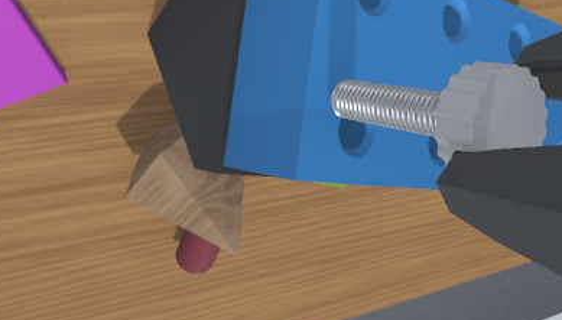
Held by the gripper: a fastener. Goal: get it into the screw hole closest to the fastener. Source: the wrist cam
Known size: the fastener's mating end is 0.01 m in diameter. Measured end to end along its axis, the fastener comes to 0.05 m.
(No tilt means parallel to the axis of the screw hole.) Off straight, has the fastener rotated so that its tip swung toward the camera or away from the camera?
Away from the camera

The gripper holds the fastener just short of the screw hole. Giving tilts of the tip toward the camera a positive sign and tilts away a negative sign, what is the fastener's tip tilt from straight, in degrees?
-5°

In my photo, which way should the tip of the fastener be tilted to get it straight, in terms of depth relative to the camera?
Toward the camera

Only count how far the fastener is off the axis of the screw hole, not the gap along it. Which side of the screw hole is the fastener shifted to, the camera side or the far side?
The camera side, 7 mm.

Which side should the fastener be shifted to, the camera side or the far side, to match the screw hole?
The far side, 7 mm.

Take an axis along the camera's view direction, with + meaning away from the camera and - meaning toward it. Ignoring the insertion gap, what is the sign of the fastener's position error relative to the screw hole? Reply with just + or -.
-

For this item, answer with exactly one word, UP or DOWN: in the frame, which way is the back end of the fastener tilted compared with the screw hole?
DOWN

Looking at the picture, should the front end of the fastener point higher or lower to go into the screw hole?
lower

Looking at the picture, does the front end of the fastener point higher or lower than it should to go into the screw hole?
higher

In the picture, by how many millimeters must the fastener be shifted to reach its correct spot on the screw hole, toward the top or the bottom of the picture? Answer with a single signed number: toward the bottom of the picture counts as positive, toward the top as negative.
+8 mm
